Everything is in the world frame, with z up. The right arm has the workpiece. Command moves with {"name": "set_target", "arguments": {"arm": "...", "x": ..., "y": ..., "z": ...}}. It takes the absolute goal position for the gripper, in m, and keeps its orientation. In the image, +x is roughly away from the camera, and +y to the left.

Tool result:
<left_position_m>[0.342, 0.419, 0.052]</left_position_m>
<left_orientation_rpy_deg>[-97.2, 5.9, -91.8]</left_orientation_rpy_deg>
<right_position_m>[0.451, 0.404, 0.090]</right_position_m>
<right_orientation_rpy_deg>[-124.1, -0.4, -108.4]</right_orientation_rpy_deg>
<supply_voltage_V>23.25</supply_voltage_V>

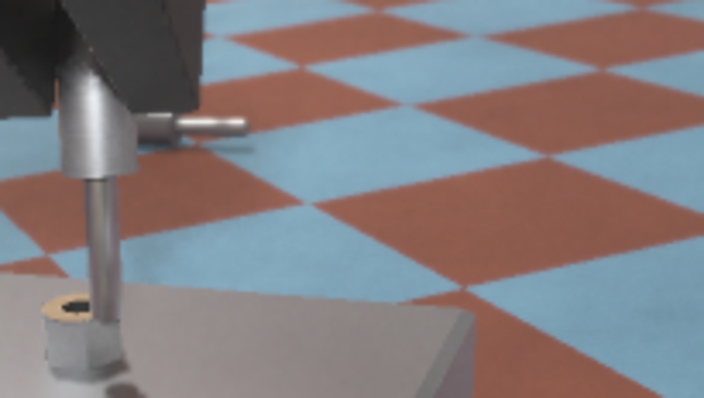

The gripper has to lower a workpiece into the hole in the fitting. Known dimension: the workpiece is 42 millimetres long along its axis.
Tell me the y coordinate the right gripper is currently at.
0.404 m
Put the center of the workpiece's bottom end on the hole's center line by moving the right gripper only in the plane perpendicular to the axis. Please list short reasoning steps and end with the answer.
Now at [0.451, 0.404, 0.090]
Move by [0.007, 0.003, 0.000]
x: 0.451 + 0.007 = 0.458
y: 0.404 + 0.003 = 0.407
z: 0.090 + 0.000 = 0.090
Final answer: {"name": "set_target", "arguments": {"arm": "right", "x": 0.458, "y": 0.407, "z": 0.090}}
